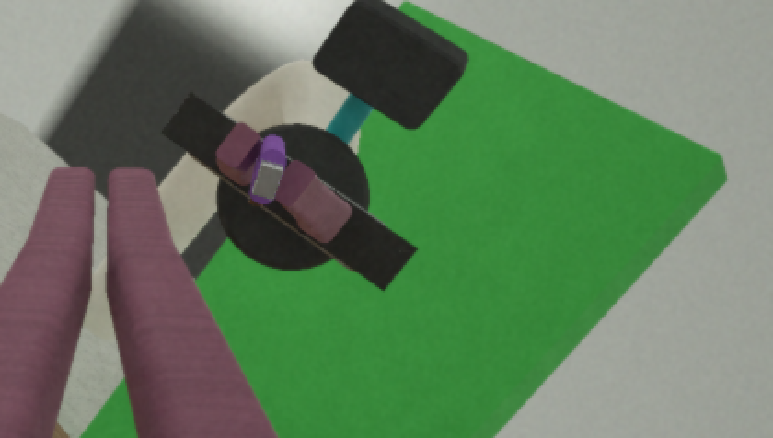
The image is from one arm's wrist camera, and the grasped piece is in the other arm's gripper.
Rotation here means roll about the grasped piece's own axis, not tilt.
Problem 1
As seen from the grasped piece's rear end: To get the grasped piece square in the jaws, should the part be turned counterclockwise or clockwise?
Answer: Counterclockwise
